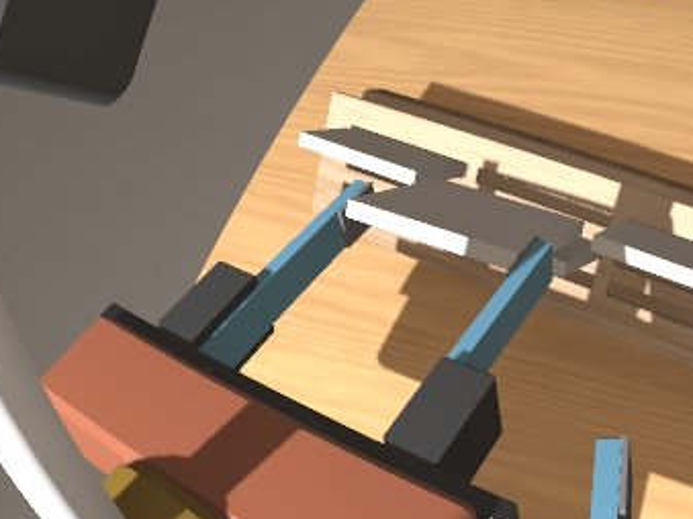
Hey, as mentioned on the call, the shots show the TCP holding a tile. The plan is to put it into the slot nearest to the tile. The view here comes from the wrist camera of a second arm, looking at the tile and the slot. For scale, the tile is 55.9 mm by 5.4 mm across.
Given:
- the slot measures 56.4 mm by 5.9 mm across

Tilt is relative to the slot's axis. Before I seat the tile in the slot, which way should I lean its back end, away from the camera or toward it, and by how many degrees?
Away from the camera, by 2 degrees.
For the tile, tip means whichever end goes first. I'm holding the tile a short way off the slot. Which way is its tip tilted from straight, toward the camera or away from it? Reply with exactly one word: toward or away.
away
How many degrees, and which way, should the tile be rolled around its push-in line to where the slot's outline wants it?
2° clockwise.
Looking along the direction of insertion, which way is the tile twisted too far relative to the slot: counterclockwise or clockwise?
counterclockwise
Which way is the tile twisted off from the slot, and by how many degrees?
Counterclockwise, 2°
